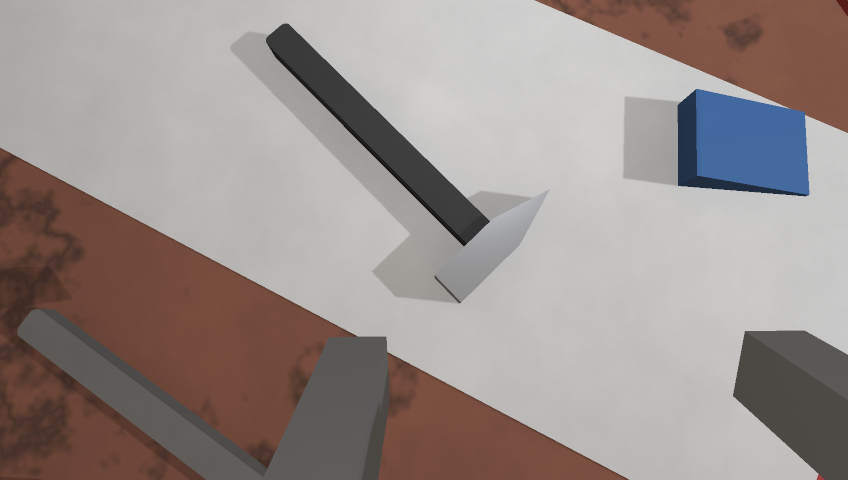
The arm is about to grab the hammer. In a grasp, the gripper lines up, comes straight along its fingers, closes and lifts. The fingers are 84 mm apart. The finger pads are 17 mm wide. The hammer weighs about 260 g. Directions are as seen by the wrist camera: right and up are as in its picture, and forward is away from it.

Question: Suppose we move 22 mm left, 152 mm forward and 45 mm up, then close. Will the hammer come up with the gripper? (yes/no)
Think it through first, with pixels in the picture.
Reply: Open fingertips: [372, 216] and [515, 213]
Their height above the table: 14 mm
Way in: a finger hits the hammer at [527, 231].
Answer: no
